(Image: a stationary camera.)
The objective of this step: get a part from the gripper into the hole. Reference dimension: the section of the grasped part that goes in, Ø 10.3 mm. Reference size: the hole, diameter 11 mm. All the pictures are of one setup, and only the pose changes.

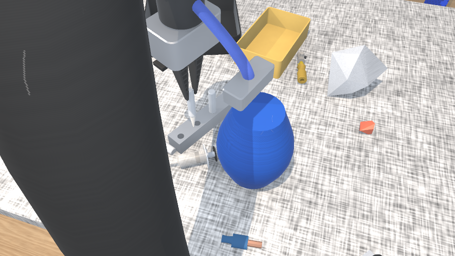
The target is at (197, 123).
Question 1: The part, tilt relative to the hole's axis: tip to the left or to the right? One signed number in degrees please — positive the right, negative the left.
0

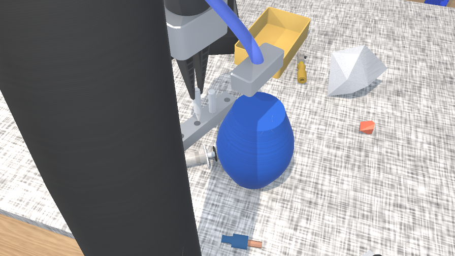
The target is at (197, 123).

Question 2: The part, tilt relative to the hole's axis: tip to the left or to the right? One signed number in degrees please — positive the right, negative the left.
0

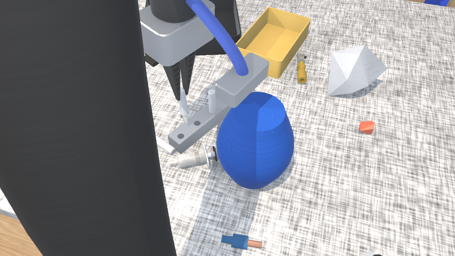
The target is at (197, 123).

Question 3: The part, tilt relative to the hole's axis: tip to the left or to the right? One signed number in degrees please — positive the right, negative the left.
3

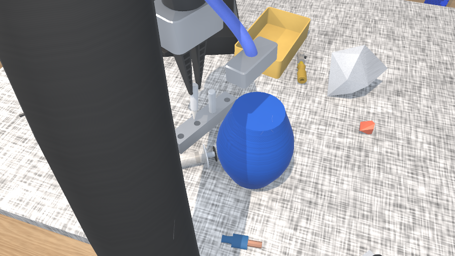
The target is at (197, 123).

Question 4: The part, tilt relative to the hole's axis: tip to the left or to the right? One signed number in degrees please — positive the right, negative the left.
-4

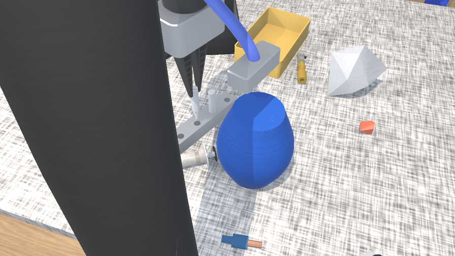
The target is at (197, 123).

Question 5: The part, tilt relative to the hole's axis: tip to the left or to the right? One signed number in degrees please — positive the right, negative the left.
0

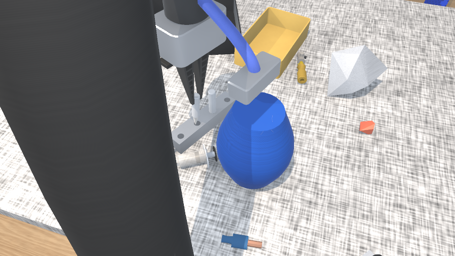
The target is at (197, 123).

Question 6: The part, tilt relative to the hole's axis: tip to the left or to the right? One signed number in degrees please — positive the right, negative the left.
-4
